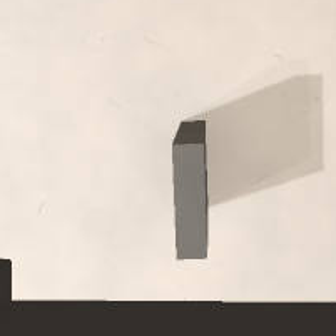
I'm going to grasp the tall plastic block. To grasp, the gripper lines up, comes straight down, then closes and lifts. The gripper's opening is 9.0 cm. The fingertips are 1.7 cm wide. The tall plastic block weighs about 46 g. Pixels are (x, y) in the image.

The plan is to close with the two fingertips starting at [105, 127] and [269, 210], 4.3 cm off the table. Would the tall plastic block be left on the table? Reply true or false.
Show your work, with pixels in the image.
Way in: clear.
The fingers overlap it by 3.1 cm from their tips.
Width at the pads: 2.3 cm
Once gripped, the pads press on it head-on.
Weight: about 46 g
Center of mass: [192, 180], 0.6 cm horizontally from the middle of where it's gripped
The pads can hold that.
Answer: false
